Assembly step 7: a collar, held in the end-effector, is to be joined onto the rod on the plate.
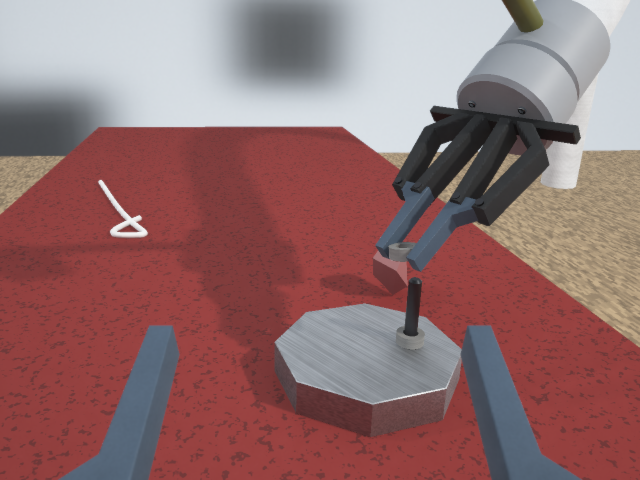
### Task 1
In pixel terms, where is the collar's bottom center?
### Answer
(404, 257)
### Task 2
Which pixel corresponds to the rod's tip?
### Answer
(415, 278)
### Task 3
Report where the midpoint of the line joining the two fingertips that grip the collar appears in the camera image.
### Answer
(397, 258)
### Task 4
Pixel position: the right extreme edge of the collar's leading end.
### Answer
(420, 257)
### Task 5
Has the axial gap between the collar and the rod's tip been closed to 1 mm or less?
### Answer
no
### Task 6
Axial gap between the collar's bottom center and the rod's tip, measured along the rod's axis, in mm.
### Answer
18.1 mm
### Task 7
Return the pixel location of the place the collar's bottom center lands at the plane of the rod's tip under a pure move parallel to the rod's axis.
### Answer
(402, 286)
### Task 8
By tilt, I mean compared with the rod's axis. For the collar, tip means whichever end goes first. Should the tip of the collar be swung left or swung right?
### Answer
It should be swung left.
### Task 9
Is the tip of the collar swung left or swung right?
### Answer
It's swung right.
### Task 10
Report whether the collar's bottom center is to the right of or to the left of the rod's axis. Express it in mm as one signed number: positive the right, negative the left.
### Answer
-7.3
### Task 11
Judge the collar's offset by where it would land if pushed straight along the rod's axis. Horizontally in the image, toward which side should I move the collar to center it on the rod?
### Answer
The right.
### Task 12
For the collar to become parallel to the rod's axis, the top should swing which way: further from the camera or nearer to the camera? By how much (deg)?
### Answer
6 degrees nearer
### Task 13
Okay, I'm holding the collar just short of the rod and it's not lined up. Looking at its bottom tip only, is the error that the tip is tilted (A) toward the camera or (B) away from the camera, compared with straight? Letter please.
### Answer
A
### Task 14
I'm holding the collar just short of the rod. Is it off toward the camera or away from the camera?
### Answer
It's off toward the camera.
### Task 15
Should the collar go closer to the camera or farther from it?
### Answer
Farther
